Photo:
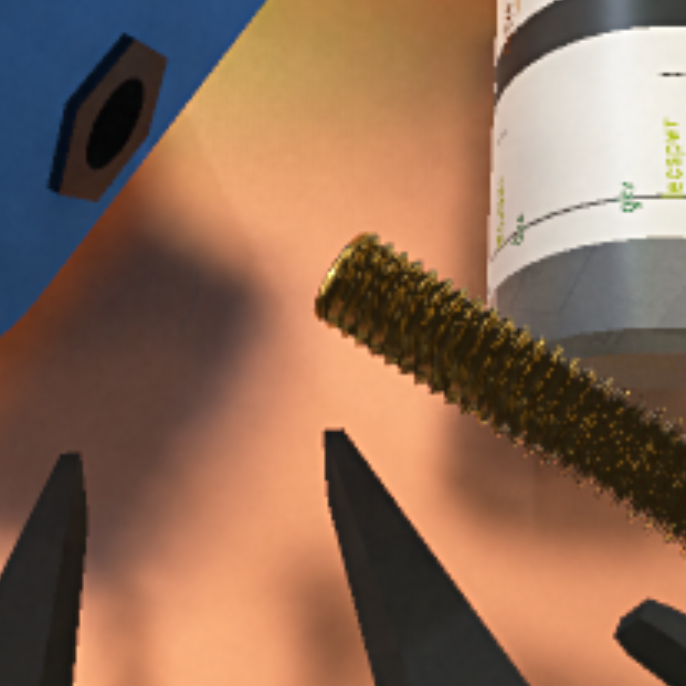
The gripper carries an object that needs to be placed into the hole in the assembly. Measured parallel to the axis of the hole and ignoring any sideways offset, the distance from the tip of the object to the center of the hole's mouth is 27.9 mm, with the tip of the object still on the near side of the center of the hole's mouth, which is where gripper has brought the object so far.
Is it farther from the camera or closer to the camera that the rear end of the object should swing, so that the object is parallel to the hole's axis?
farther

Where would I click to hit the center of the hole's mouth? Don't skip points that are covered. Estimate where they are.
(115, 124)

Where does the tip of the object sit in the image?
(342, 274)

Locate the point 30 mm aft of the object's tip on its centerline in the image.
(635, 458)

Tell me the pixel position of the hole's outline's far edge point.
(132, 133)

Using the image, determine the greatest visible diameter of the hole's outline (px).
102 px

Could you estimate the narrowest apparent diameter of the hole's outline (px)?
39 px

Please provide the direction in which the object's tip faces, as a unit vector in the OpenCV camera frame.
[-0.79, -0.48, 0.38]

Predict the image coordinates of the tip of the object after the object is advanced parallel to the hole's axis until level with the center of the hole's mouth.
(98, 146)

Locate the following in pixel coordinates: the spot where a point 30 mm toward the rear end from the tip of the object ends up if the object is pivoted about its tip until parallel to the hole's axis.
(646, 433)
